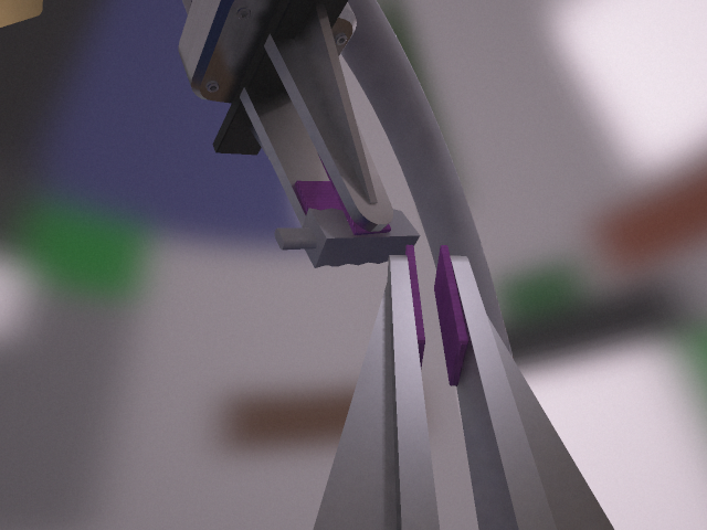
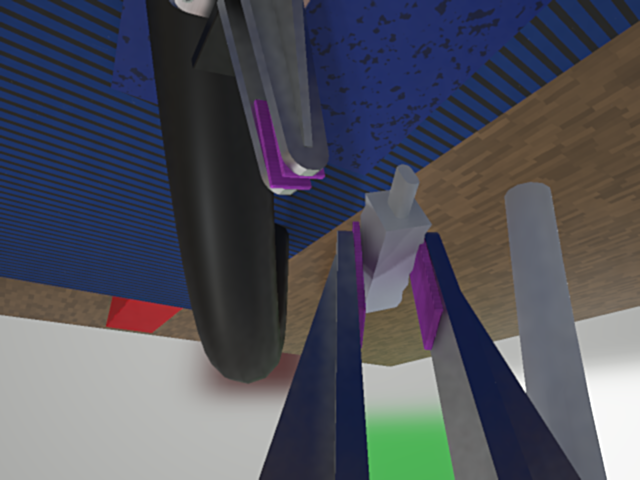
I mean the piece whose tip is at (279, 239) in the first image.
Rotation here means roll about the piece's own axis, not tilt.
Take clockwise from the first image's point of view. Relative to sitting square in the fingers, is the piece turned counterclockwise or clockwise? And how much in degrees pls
Counterclockwise, 18°
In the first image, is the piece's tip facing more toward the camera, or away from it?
Toward
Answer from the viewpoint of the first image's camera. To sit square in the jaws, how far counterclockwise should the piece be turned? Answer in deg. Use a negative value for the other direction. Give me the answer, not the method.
-18
